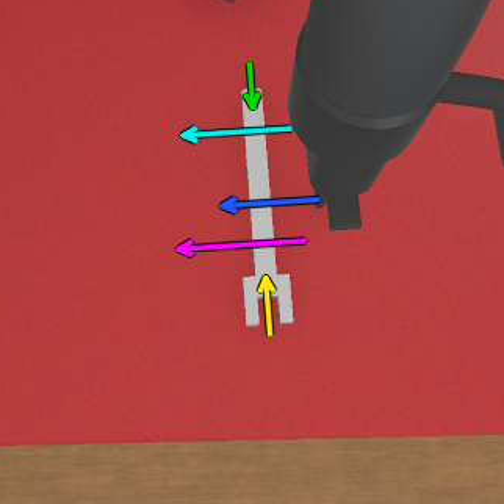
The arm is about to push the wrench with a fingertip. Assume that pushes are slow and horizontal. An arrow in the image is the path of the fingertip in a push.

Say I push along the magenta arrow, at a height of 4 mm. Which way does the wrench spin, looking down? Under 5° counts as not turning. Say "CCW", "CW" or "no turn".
CW
